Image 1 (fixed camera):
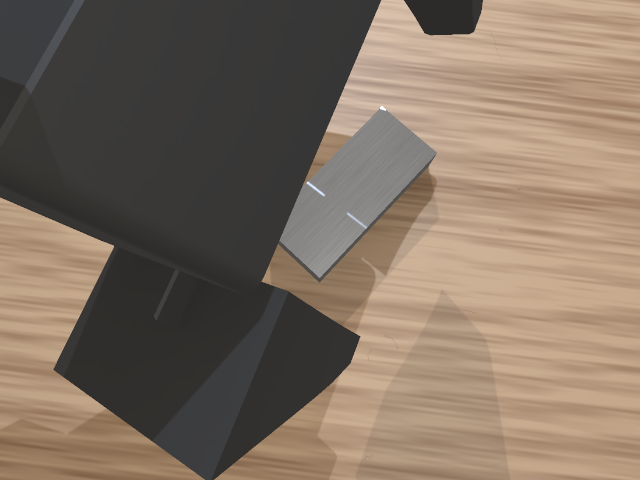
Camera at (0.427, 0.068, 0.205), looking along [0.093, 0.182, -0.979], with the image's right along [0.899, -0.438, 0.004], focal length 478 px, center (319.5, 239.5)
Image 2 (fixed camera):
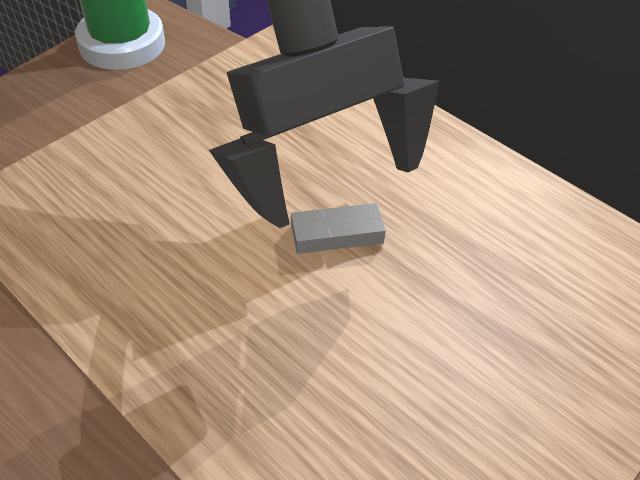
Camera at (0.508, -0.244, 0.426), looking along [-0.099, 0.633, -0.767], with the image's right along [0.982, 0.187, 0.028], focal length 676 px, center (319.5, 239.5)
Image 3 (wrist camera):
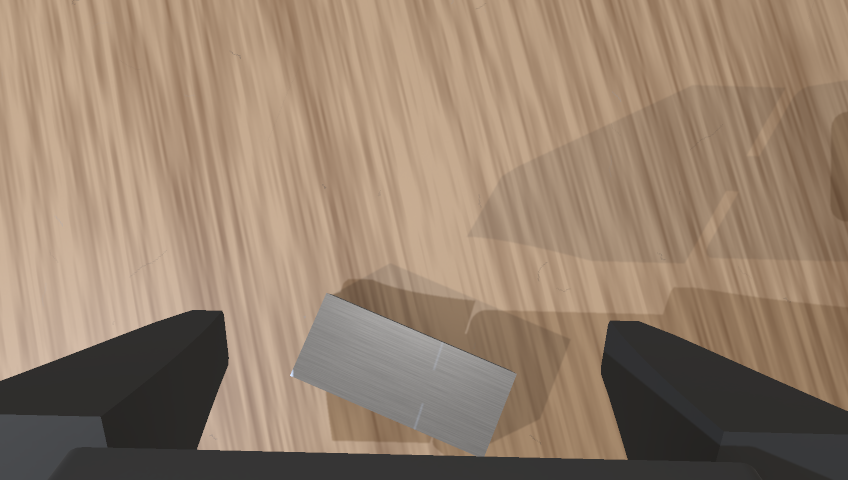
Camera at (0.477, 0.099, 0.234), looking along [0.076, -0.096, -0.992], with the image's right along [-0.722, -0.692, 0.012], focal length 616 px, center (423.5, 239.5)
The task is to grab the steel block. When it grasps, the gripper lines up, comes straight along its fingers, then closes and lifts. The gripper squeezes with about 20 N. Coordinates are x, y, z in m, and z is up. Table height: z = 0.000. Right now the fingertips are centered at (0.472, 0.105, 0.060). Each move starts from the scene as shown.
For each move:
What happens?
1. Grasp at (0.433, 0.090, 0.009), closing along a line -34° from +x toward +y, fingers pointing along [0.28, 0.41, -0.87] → It slips out as the fingers close.
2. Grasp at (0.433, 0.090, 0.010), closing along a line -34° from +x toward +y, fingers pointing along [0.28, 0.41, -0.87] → It slips out as the fingers close.
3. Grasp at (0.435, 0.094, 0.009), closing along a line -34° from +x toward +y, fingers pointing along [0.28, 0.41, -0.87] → A finger catches its edge, and pushes it aside.
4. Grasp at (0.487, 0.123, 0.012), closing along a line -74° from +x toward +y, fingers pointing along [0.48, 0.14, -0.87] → It's held firmly, and lifts cleanly.
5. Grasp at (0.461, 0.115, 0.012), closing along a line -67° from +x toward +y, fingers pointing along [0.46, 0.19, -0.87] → It's held firmly, and lifts cleanly.
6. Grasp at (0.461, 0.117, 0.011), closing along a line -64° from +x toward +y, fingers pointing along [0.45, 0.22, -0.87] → It's held firmly, and lifts cleanly.
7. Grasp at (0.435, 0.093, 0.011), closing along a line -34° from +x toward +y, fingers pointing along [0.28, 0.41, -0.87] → It slips out as the fingers close.
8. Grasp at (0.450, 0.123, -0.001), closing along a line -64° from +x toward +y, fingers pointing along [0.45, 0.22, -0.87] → A finger hits the table on the way in.
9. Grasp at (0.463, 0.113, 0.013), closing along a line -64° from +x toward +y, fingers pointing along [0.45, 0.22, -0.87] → It's held firmly, and lifts cleanly.
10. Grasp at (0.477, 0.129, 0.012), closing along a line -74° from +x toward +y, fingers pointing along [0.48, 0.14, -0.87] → It's held firmly, and lifts cleanly.
